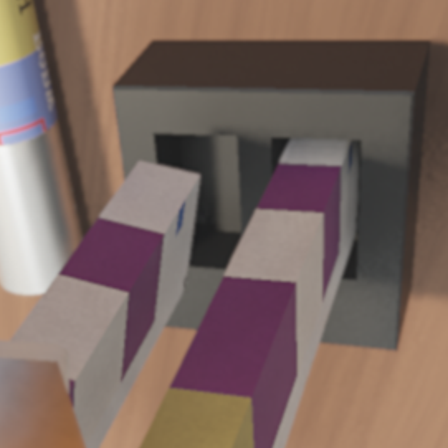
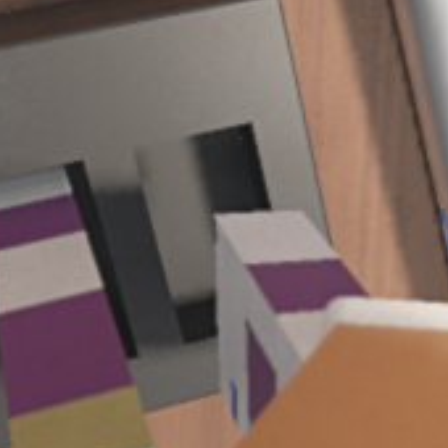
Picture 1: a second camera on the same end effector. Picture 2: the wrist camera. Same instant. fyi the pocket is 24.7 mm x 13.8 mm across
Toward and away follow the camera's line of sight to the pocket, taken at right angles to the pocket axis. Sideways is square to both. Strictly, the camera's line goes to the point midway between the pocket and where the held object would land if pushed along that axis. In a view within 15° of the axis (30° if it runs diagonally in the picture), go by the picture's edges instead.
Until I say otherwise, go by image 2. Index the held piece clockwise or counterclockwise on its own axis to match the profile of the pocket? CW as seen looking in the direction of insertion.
counterclockwise
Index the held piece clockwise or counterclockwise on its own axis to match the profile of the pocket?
counterclockwise
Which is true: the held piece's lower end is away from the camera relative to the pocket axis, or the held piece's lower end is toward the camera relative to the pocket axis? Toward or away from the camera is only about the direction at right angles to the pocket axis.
away
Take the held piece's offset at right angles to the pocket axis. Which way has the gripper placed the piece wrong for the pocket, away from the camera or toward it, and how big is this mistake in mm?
Away from the camera, 4 mm.
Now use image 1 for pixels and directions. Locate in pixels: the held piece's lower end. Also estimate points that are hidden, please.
x=163, y=226
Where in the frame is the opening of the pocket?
x=199, y=204
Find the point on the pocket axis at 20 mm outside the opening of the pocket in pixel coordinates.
x=163, y=267
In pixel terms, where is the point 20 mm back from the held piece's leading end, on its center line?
x=119, y=297
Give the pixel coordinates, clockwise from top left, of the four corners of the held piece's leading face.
x=139, y=160, x=200, y=174, x=185, y=288, x=129, y=273
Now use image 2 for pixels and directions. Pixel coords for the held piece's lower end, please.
x=260, y=301
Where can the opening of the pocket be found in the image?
x=217, y=235
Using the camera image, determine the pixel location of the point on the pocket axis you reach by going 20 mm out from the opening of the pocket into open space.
x=249, y=290
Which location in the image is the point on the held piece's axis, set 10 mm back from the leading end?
x=278, y=332
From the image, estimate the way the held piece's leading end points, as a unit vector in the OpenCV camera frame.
[-0.38, -0.37, 0.85]
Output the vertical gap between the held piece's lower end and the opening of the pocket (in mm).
14 mm
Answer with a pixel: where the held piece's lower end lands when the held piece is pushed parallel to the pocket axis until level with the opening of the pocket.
x=236, y=261
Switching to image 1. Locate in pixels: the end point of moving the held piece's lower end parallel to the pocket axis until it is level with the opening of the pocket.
x=189, y=183
